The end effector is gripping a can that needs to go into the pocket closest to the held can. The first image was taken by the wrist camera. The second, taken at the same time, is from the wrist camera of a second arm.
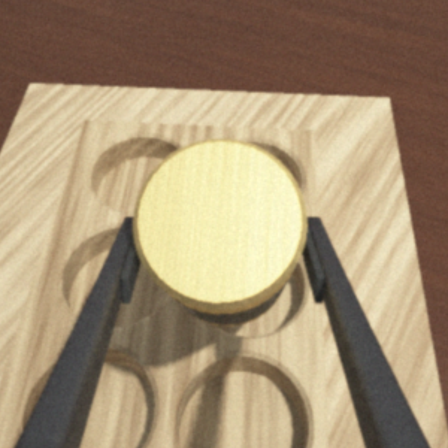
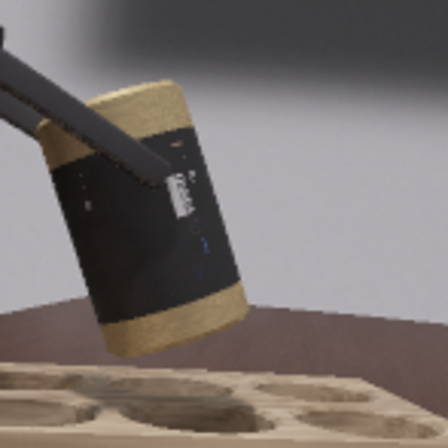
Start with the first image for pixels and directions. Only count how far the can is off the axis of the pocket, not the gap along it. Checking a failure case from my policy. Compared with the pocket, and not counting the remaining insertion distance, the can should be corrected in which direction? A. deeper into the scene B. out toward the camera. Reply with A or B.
A
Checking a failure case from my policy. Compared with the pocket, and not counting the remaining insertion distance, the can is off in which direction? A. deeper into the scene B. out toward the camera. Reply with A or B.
B
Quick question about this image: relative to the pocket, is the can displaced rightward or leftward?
It's displaced leftward.
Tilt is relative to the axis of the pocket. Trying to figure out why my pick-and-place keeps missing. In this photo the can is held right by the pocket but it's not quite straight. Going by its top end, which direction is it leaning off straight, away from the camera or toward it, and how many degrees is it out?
Toward the camera, 20.9°
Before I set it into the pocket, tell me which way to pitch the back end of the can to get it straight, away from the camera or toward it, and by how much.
Away from the camera by 20.9°
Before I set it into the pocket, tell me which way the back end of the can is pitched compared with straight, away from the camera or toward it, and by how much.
Toward the camera by 20.9°
